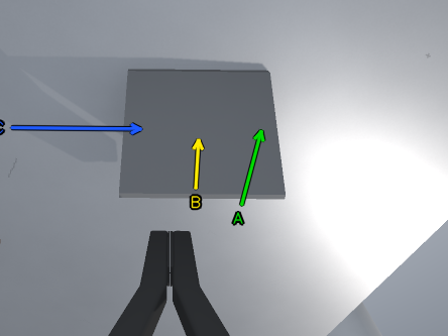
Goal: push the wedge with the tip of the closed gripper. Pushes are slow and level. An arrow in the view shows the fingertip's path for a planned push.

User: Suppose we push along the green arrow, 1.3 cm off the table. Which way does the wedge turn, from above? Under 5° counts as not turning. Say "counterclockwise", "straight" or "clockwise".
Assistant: counterclockwise
